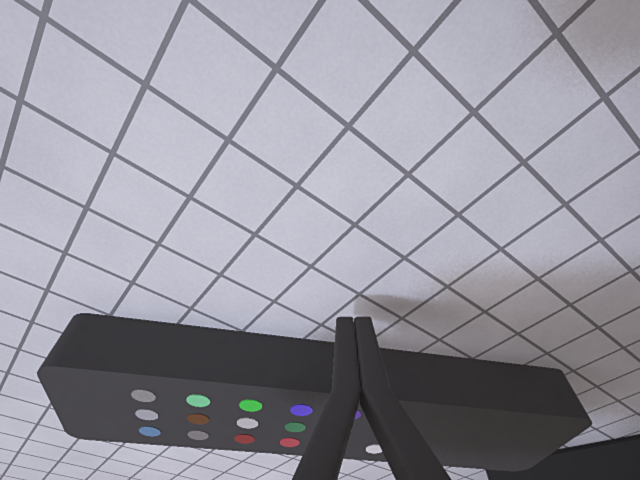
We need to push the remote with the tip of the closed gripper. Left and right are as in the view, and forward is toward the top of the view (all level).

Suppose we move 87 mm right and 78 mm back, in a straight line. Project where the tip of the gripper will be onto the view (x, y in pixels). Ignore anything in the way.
[547, 441]

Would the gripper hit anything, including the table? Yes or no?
Yes
